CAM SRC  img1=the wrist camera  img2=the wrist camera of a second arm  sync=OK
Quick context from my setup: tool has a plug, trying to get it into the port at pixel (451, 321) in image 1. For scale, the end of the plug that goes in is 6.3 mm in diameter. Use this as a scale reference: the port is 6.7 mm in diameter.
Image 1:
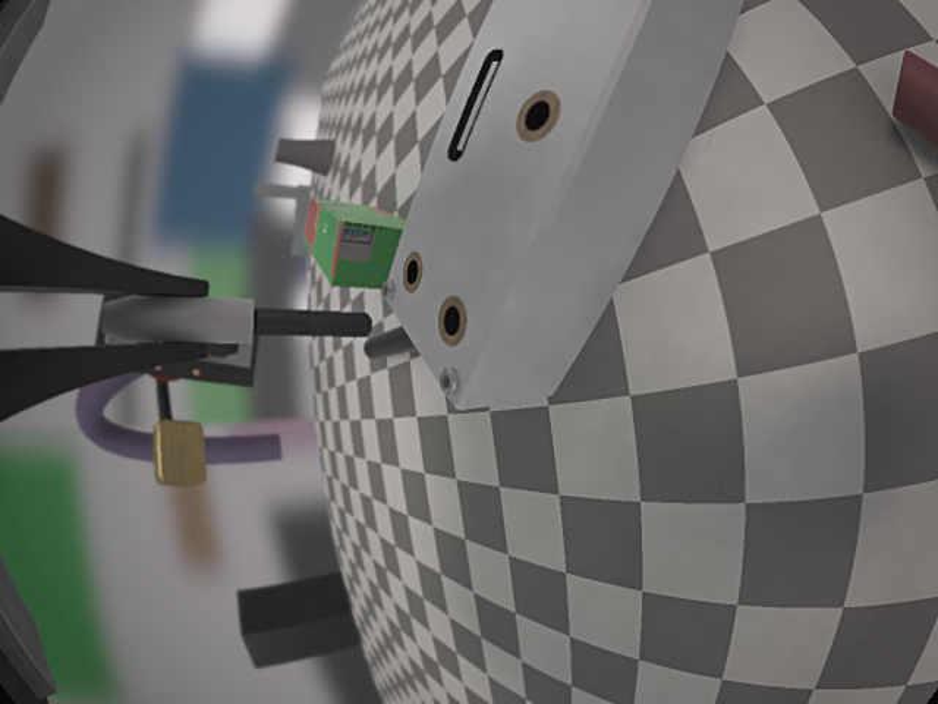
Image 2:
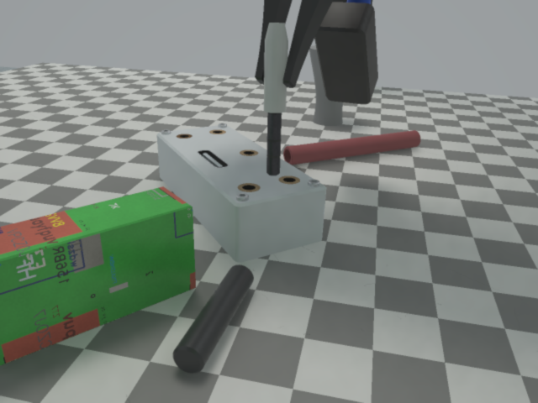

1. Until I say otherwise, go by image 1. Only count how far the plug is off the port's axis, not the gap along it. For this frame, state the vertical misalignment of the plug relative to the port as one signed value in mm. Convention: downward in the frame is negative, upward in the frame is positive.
-1 mm
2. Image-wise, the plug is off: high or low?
Low
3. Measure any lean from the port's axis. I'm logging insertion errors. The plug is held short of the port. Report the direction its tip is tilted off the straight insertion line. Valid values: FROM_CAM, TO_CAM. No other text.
FROM_CAM
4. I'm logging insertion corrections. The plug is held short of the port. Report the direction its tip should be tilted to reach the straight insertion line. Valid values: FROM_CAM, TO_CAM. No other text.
TO_CAM
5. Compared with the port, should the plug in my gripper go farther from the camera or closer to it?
It should go closer to the camera.
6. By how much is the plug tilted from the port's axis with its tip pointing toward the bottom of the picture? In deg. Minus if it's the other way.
1
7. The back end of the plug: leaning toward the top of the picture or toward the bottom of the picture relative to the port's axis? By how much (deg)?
Up, 1 degree
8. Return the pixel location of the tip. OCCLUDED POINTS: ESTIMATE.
(369, 325)
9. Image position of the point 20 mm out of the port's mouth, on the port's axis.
(365, 318)
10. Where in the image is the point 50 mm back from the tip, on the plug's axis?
(169, 319)
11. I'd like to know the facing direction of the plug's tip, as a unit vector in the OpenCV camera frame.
[0.78, 0.01, 0.63]
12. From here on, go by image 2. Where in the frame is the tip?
(273, 174)
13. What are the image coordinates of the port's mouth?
(289, 179)
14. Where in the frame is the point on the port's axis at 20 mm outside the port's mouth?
(291, 142)
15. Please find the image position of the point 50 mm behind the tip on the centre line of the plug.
(275, 64)
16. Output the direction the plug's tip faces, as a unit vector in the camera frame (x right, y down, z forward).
[-0.02, 0.92, 0.39]
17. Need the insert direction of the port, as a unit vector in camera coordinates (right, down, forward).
[-0.03, 0.91, 0.42]
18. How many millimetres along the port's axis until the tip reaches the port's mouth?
11 mm
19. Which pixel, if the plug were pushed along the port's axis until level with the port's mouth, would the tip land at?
(272, 195)
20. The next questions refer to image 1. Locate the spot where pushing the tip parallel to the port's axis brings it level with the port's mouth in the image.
(406, 325)
